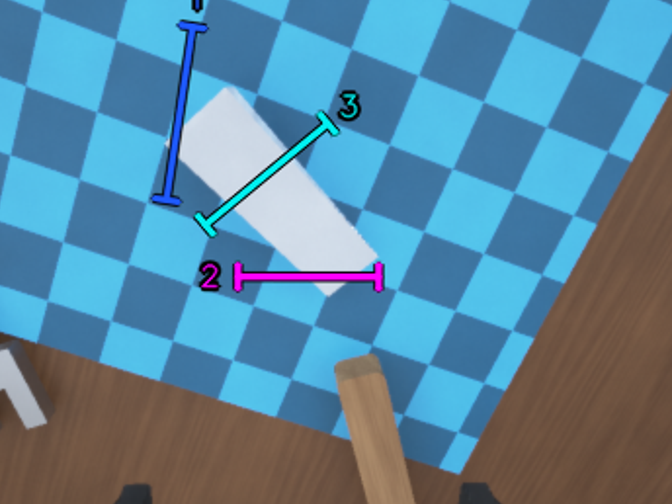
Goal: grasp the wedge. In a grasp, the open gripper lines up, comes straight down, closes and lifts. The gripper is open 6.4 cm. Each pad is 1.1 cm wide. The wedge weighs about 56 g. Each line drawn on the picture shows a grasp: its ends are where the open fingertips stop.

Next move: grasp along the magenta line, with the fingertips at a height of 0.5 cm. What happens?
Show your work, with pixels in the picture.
Open fingertips: [237, 276] and [378, 277]
Way in: clear.
The fingers overlap it by 0.5 cm from their tips.
They meet a corner or a slope.
That's too steep for friction to hold.
Answer: It slips out of the fingers as they lift.
